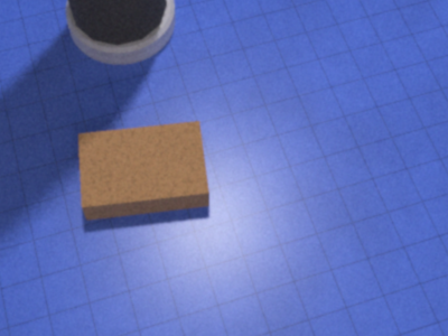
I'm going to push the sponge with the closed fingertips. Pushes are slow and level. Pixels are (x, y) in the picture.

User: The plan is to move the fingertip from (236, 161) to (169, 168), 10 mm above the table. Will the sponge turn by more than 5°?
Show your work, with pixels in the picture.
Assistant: In the picture, it goes mostly left.
The center of mass is at (143, 170).
The push's line passes through the center of mass.
Pushing left, through the center of mass, slides it with almost no turn.
Answer: No
